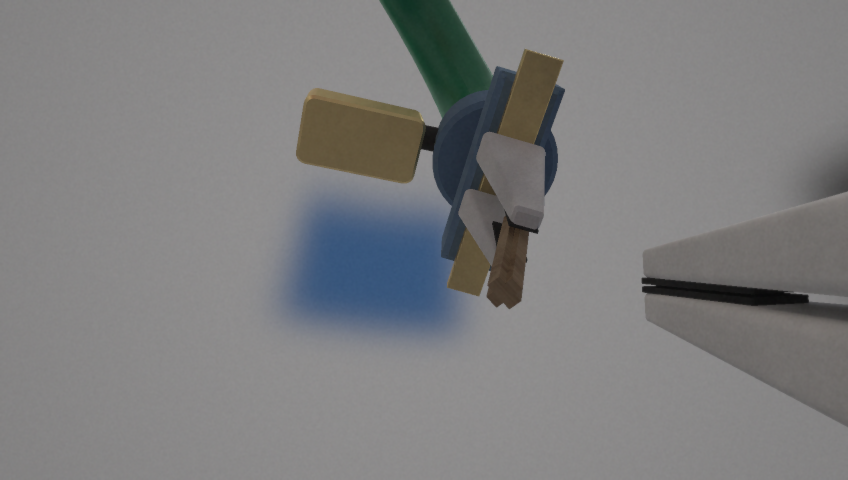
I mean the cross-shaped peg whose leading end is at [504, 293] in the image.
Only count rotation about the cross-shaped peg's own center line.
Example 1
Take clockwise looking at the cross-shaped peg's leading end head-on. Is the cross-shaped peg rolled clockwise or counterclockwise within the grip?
clockwise
